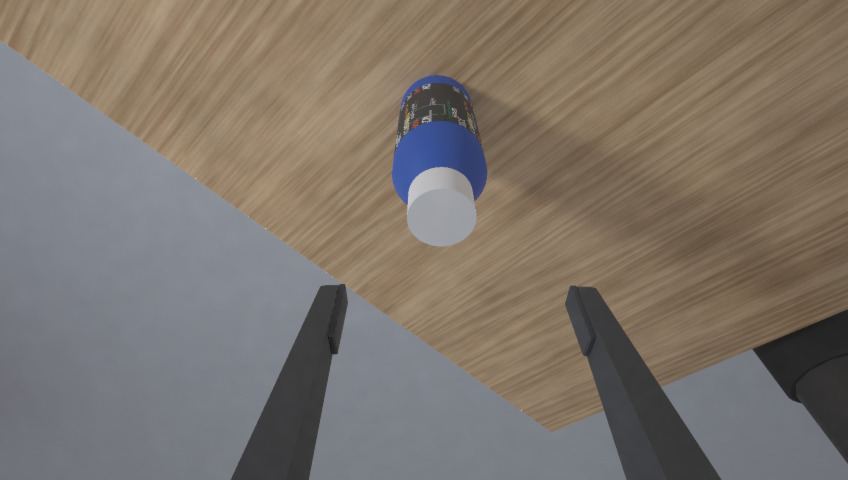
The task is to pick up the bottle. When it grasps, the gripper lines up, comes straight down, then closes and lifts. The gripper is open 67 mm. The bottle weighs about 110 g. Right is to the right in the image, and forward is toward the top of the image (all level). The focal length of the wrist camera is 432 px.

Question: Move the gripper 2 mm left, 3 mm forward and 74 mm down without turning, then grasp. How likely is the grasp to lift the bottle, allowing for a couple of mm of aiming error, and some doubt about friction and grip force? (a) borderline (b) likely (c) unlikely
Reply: a

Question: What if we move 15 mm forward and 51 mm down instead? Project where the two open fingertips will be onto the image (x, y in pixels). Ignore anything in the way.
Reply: (362, 168) and (540, 169)

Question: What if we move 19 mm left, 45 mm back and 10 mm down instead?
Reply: (313, 359) and (487, 360)

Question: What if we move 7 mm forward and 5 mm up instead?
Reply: (341, 287) and (576, 289)

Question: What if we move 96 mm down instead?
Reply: (376, 153) and (515, 154)
